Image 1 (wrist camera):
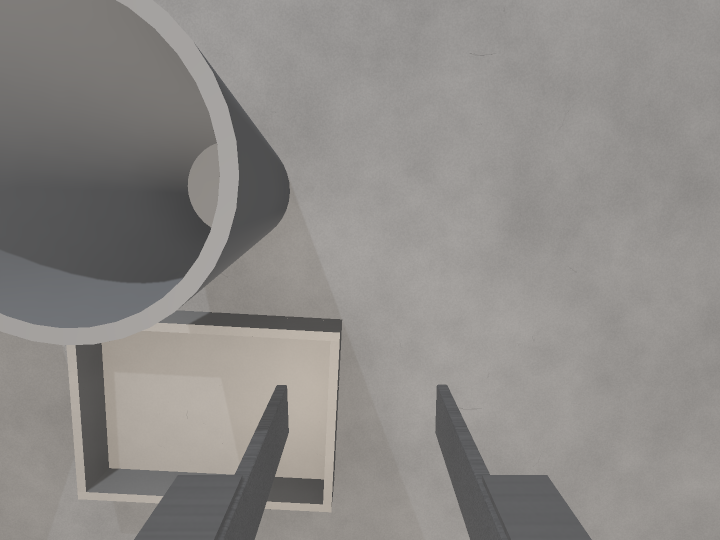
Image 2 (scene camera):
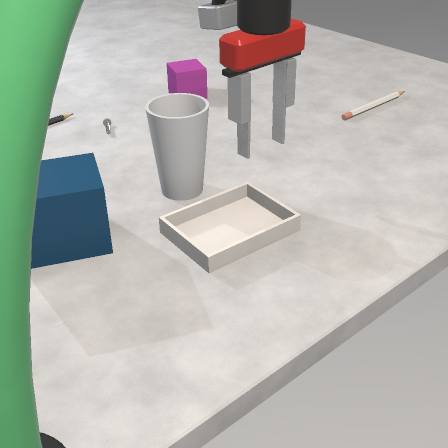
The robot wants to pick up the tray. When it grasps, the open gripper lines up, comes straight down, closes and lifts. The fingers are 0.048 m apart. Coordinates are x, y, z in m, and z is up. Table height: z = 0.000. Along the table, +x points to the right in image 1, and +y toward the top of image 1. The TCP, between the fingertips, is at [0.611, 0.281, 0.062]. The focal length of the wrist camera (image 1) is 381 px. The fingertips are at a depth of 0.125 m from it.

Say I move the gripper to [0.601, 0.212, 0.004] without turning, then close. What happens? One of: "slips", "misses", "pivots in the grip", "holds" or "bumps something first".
bumps something first

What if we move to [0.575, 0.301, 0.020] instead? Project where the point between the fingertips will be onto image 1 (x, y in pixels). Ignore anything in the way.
[277, 311]

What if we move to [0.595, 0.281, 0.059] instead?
[312, 403]

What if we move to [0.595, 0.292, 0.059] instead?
[314, 373]

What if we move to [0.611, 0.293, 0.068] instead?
[362, 381]

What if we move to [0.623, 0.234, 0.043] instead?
[390, 492]

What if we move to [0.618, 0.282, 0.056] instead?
[382, 396]

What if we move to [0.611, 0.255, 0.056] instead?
[361, 466]
